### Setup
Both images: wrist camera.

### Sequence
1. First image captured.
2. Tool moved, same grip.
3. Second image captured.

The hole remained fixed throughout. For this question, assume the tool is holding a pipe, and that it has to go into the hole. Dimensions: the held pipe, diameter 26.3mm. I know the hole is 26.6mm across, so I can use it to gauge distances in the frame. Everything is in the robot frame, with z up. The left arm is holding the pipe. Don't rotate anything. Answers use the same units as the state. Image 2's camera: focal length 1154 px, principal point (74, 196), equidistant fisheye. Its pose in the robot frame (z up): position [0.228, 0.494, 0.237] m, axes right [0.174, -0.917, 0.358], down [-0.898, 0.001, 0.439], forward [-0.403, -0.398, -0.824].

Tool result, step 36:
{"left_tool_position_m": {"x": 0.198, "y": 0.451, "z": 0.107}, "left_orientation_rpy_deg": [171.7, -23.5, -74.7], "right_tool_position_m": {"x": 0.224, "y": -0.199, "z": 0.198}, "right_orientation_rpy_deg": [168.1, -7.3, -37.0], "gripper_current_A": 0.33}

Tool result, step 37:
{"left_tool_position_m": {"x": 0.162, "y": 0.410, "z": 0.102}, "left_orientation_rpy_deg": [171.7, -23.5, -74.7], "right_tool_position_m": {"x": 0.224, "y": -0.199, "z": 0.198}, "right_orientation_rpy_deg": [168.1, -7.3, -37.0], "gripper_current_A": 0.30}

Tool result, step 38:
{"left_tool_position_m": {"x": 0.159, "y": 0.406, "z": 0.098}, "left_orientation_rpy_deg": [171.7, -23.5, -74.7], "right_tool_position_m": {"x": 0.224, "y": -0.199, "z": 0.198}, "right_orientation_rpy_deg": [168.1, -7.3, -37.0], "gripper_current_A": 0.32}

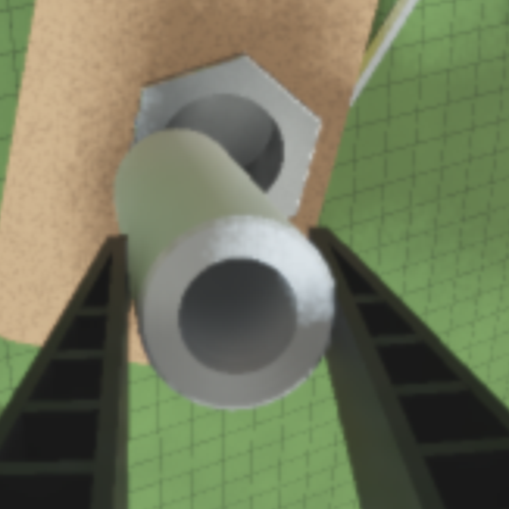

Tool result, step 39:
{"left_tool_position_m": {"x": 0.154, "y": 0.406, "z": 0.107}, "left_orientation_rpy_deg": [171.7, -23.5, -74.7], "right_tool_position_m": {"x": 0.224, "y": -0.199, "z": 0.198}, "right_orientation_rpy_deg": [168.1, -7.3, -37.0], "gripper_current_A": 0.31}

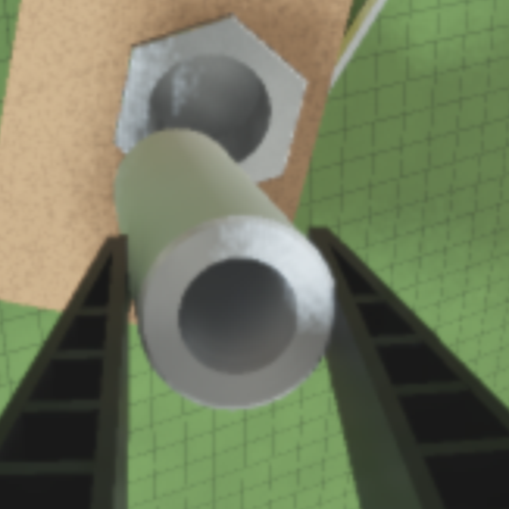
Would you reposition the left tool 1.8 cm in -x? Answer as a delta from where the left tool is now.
{"x": -0.018, "y": 0.000, "z": 0.000}
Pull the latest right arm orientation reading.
[168.1, -7.3, -37.0]
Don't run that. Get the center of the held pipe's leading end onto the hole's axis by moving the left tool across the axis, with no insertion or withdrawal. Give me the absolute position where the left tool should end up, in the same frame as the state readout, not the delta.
{"x": 0.168, "y": 0.402, "z": 0.109}
